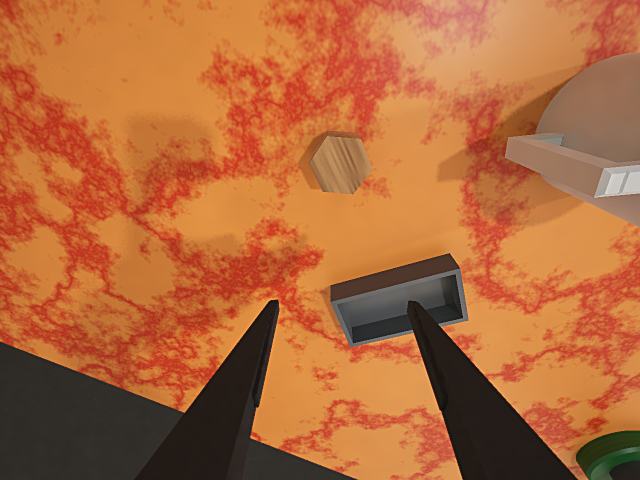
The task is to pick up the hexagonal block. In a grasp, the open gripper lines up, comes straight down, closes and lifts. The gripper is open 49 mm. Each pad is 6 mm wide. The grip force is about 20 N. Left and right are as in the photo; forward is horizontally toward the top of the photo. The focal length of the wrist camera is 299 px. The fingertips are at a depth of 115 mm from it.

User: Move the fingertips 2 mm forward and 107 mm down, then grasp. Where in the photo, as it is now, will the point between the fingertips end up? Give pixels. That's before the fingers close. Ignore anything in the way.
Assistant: (337, 200)

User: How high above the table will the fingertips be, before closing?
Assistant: 12 mm

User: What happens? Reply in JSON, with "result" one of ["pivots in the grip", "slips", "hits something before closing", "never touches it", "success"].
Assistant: {"result": "never touches it"}

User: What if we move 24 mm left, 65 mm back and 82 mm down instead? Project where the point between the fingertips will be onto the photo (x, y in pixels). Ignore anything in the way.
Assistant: (302, 298)

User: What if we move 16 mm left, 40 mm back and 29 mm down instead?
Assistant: (307, 326)
